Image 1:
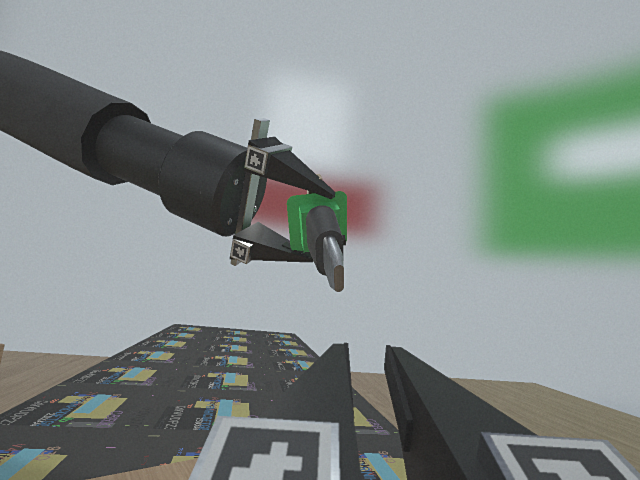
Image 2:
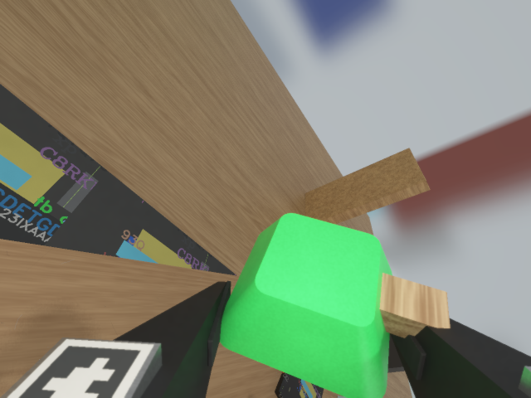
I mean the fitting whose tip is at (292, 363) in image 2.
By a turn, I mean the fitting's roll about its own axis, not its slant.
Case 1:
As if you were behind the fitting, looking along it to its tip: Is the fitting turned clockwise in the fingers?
Yes
